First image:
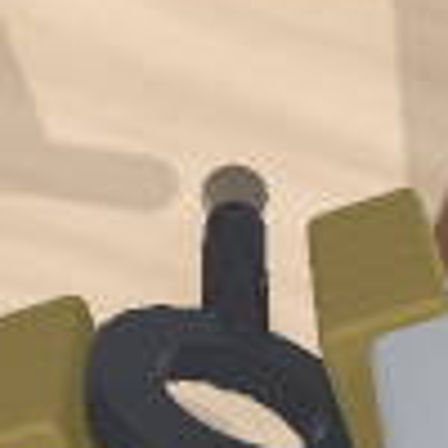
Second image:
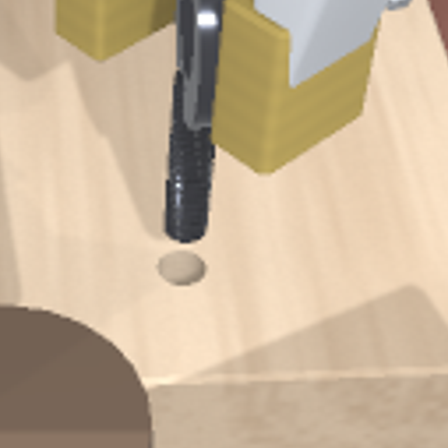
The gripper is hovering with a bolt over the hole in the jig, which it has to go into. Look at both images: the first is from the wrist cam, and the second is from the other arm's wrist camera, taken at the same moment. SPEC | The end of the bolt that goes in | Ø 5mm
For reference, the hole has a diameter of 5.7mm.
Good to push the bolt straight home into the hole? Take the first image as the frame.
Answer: Yes. It's lined up and straight, so guide it straight in.
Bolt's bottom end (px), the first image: [234, 227]
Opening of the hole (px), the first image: [234, 196]
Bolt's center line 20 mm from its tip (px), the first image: [234, 351]
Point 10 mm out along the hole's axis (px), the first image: [234, 247]
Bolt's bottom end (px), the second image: [185, 228]
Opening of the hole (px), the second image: [181, 267]
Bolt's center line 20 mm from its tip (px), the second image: [196, 87]
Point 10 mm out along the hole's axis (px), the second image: [187, 204]
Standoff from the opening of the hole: 6.3 mm
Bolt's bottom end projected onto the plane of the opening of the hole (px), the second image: [182, 268]
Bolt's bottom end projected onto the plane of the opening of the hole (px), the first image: [234, 196]
